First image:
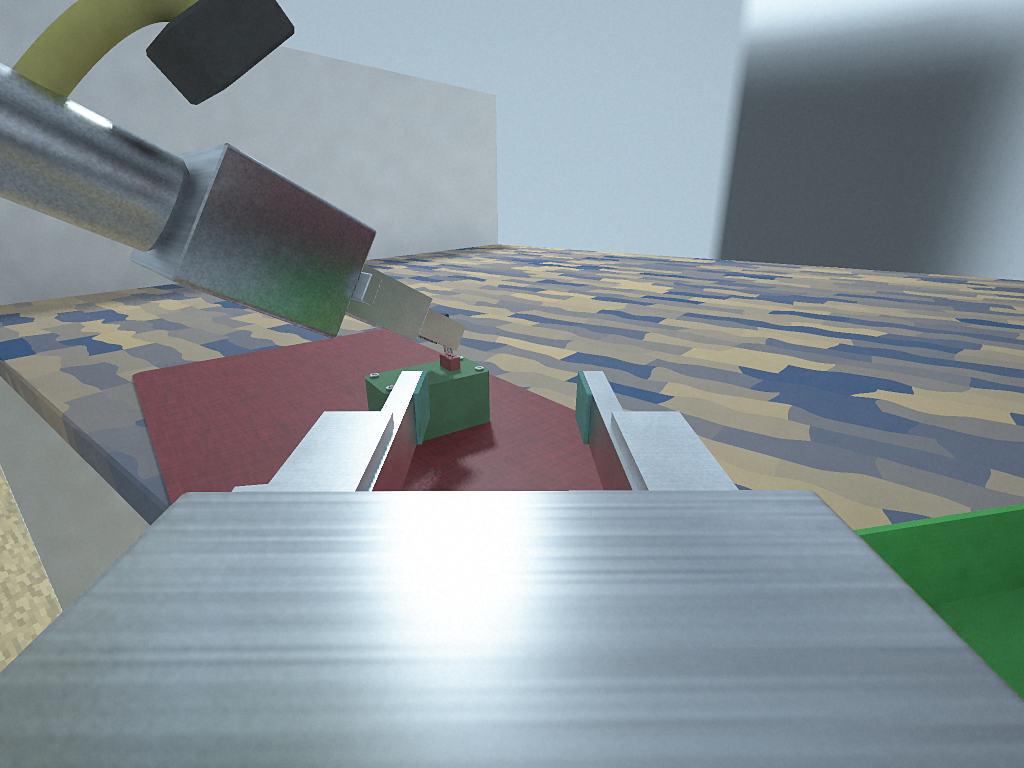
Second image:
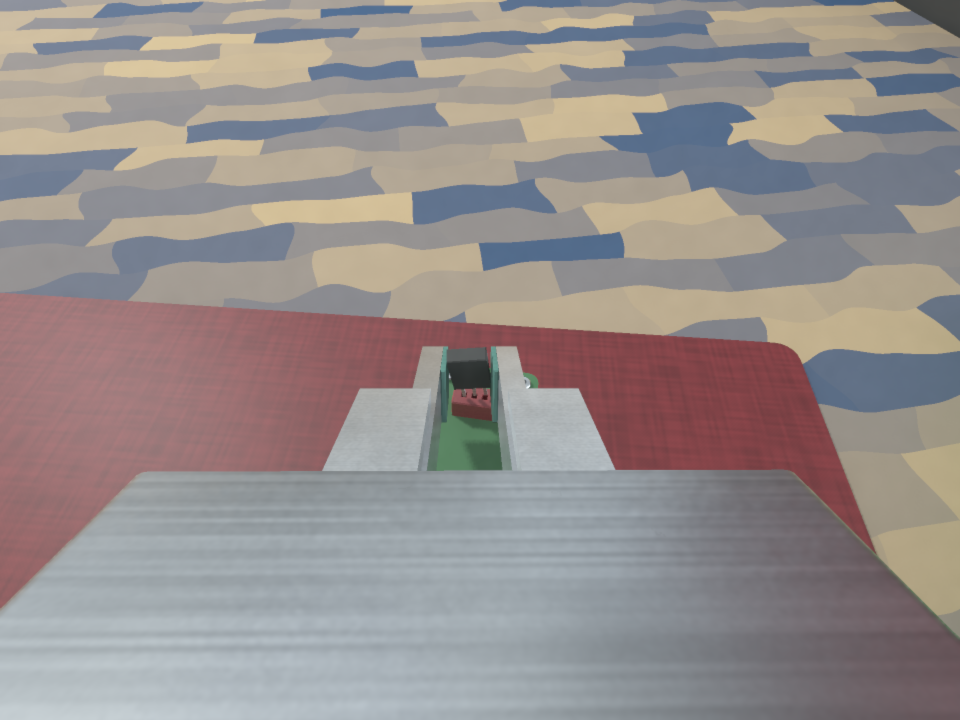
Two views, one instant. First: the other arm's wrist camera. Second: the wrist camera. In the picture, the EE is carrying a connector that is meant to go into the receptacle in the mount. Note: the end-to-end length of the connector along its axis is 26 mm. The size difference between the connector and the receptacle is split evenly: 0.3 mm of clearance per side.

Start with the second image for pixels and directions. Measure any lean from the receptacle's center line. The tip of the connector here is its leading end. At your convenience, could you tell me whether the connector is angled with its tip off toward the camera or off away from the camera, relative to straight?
Away

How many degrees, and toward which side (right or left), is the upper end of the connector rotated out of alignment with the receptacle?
6° to the left

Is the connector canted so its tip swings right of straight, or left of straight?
Right

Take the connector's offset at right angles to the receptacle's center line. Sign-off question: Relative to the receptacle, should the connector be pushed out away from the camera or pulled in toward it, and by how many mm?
Out away from the camera, 0.6 mm

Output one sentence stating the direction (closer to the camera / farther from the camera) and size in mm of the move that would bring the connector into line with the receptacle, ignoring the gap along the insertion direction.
Move it 0.6 mm farther from the camera.

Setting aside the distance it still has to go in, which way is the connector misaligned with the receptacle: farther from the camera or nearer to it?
Nearer

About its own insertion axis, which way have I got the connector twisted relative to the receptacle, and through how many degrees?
Counterclockwise, through 9 degrees.
